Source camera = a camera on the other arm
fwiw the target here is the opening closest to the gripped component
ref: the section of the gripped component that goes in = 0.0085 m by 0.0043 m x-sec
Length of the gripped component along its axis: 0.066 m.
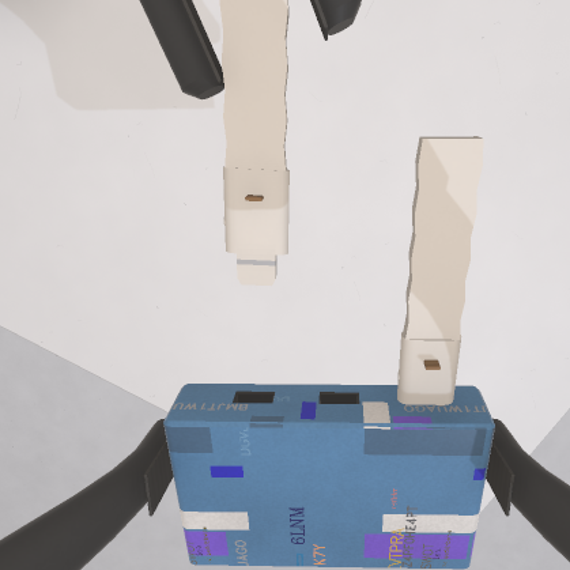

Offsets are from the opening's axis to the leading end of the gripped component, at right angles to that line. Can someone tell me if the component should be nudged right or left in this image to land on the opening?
It should be nudged left.
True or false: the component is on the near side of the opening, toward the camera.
False
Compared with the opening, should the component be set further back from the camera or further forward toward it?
Further forward
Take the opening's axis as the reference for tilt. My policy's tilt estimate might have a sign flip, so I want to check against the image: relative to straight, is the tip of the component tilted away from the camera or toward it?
The tip is tilted toward the camera.
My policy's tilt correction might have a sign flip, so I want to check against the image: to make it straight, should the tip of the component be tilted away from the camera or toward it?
The tip should be tilted away from the camera.
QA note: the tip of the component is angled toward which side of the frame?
Left
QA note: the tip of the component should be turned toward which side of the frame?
Right
